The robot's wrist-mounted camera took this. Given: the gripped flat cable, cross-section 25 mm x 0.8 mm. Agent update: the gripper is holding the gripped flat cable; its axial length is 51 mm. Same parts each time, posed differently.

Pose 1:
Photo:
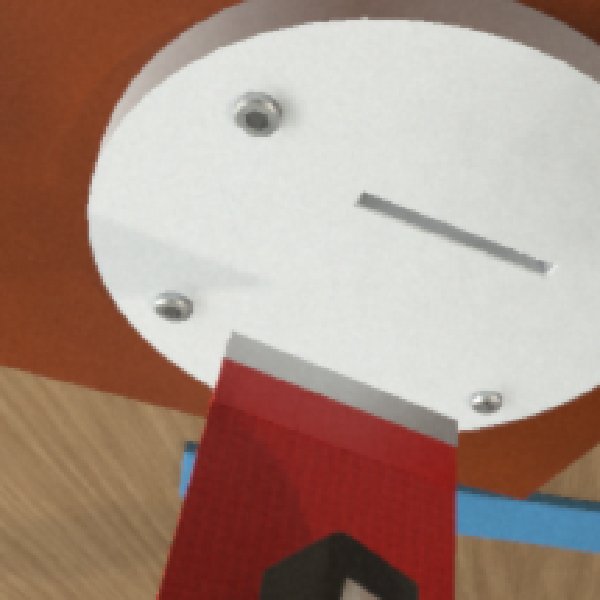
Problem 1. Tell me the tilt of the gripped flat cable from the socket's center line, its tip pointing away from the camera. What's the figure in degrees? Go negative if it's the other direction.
+14

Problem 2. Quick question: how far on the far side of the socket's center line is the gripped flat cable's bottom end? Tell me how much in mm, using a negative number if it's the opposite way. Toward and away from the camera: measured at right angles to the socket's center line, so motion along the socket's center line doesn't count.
-6

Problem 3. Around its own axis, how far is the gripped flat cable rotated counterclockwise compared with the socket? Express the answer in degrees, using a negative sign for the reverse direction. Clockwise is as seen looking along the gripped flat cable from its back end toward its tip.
0
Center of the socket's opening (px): (459, 237)
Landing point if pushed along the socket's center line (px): (360, 198)

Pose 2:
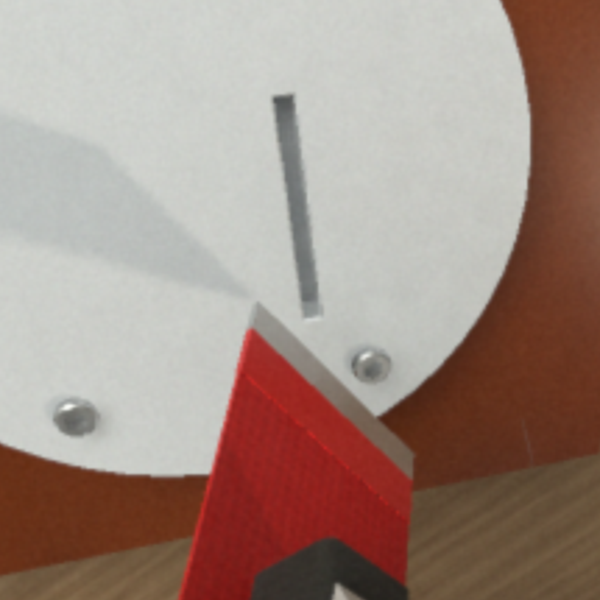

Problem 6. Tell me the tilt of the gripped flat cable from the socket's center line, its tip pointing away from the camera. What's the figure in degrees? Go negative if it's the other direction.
-1

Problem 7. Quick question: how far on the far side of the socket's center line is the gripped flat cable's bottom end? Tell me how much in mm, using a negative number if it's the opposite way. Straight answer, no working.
+10

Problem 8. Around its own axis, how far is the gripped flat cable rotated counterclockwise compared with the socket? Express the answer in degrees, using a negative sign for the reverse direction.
+34
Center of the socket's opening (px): (300, 218)
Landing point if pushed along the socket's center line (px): (311, 295)

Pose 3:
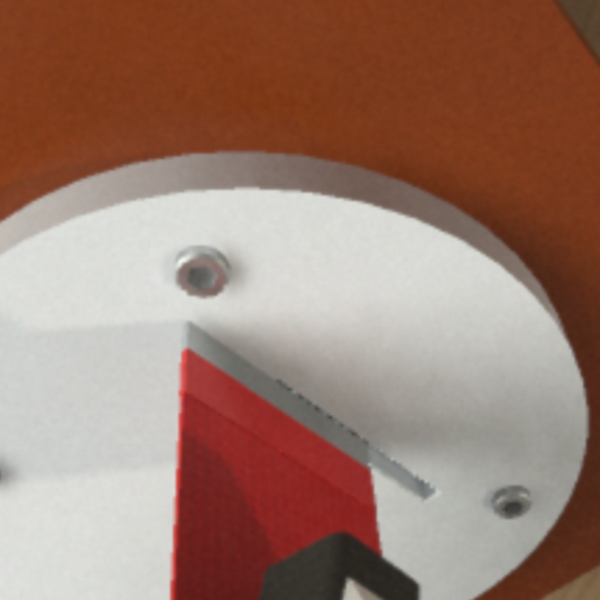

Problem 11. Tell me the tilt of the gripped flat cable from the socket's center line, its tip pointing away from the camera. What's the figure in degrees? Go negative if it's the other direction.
0

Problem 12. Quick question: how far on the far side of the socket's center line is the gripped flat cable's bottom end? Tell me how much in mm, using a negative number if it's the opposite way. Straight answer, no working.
-10

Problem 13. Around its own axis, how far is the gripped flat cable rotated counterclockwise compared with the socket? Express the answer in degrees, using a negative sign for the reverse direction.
0
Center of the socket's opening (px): (357, 447)
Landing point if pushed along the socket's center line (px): (282, 388)

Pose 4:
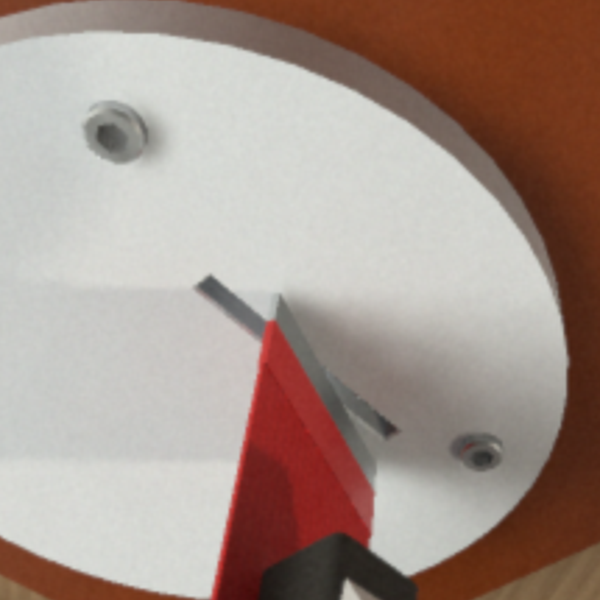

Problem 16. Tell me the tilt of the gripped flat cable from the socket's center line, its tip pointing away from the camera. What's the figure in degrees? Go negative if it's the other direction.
+1

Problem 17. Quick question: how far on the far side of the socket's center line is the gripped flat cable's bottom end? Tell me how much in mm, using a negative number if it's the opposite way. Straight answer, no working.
+2

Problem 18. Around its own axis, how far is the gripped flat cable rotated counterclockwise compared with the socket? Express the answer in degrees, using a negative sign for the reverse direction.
-21
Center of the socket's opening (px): (304, 365)
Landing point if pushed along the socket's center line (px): (329, 385)

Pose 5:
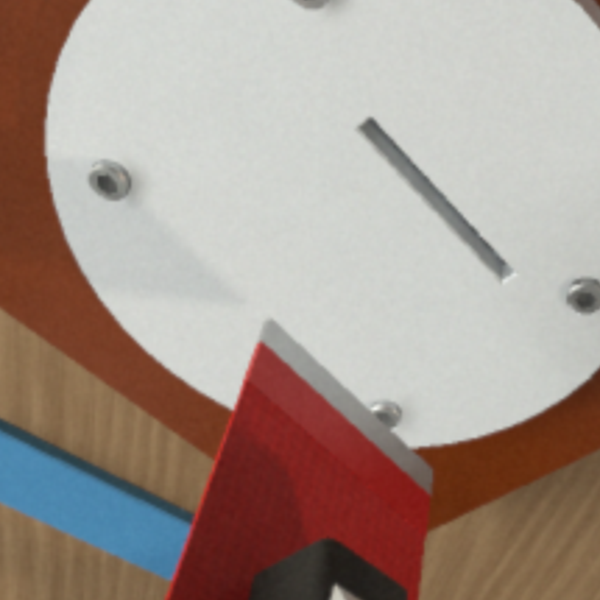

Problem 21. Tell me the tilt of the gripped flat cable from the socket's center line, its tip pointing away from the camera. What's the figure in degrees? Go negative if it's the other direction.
+4

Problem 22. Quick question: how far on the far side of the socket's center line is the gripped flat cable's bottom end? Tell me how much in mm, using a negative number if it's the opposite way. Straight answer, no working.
+7

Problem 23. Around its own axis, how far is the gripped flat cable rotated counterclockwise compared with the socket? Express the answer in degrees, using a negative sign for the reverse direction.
-2
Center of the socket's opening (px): (441, 205)
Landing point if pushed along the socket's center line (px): (389, 244)

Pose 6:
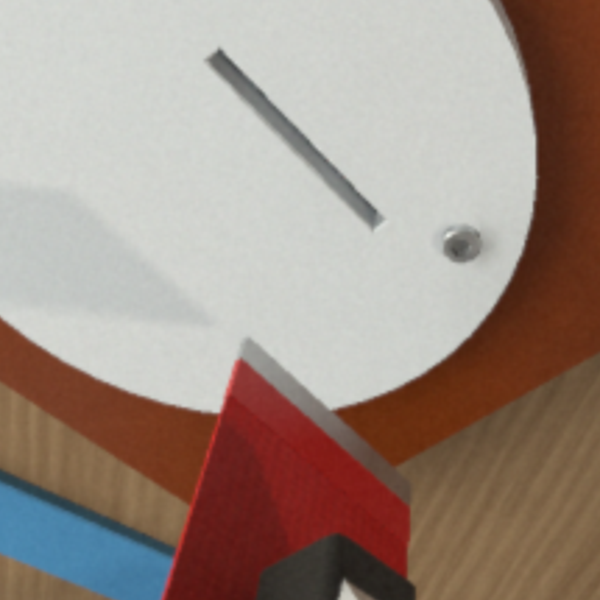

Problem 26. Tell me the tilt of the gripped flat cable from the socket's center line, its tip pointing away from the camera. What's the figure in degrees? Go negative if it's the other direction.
+7

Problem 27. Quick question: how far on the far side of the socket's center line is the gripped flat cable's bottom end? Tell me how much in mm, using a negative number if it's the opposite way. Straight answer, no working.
+14

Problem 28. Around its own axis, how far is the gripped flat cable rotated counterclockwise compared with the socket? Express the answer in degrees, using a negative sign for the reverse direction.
0
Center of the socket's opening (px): (302, 147)
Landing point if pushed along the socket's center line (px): (353, 265)

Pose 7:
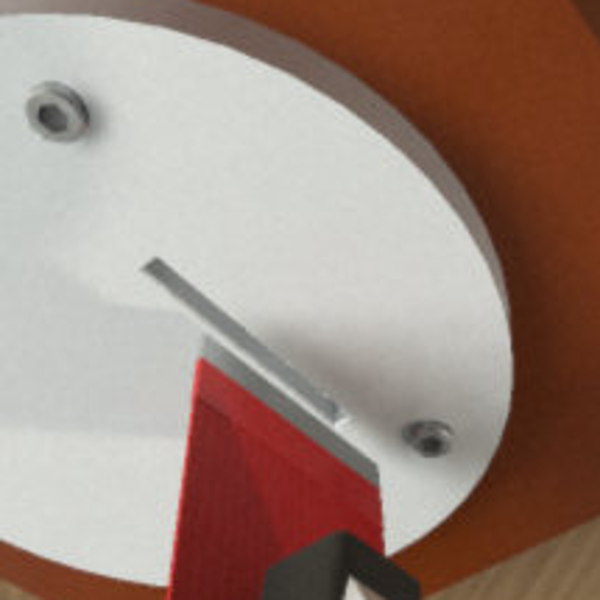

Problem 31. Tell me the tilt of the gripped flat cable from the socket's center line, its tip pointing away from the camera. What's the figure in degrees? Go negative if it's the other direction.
+6

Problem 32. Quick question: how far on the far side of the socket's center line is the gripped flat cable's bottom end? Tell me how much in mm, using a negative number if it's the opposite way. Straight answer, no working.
+4

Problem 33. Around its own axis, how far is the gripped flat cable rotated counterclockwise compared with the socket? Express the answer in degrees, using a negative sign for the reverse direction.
0
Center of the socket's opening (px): (253, 348)
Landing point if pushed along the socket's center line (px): (298, 387)
